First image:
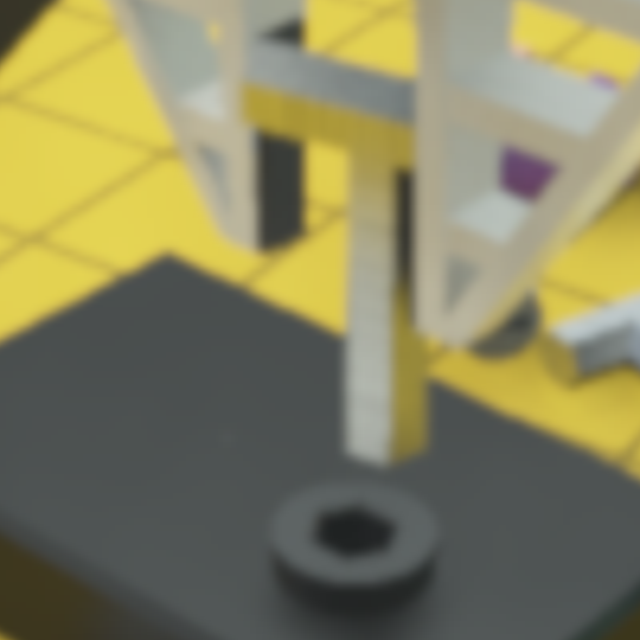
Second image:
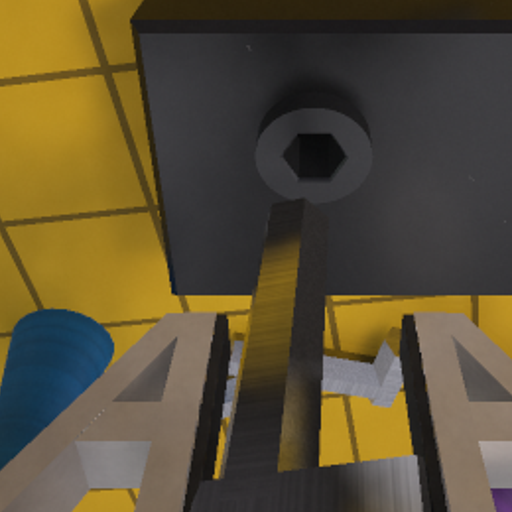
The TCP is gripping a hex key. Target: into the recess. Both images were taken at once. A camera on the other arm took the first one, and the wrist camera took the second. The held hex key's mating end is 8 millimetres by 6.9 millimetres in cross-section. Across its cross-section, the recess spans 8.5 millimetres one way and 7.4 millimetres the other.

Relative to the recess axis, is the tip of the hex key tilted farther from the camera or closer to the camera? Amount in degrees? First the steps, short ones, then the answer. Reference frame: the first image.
If it were straight, the hex key would be seen about 55° from end-on
It's seen about 51° from end-on
Its tail end leans 55 - 51 = 4° closer to the camera, so its tip points farther from the camera
Answer: 4 deg farther
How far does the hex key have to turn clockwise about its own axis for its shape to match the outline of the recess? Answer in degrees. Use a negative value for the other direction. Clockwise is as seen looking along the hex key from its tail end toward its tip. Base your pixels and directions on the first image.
15
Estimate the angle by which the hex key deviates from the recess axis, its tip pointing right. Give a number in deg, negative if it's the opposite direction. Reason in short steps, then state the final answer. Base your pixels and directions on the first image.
Tip at (384, 441)
30 mm back along its center line: (389, 158)
If it were straight, that would be at (391, 143)
The difference has a component of 1.6 px left
At about 12.11 px/mm, that's 1.6 / 12.11 = 0.1 mm
Its tail end leans asin(0.1 / 30) = 0° that way
Answer: 0
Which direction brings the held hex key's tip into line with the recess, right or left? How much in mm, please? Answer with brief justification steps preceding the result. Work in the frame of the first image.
Tip at (384, 441), recess at (354, 530)
Gap along the axis ≈ 10.4 mm
Pushed straight in, it lands at (382, 531)
Its miss has a component of 27.7 px right
Scale that way ≈ 10.53 px/mm
Offset = 27.7 / 10.53 = 2.6 mm
Answer: 2.6 mm left
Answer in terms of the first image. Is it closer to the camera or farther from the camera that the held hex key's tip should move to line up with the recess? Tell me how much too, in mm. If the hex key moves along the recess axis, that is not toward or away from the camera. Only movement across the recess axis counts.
0.1 mm farther
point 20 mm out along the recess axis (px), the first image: (356, 351)
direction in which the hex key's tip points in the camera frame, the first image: [-0.04, 0.71, 0.70]
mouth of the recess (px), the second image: (313, 157)
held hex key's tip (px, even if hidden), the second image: (296, 221)
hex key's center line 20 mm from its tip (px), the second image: (280, 364)
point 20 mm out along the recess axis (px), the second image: (313, 272)
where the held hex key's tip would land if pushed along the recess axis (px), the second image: (298, 167)
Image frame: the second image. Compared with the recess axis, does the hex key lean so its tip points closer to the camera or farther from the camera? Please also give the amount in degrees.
4 deg farther
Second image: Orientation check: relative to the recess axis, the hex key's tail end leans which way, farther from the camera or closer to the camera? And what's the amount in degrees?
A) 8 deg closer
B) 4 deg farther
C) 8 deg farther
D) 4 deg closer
D
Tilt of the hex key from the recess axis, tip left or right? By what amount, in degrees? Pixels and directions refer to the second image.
3 deg right
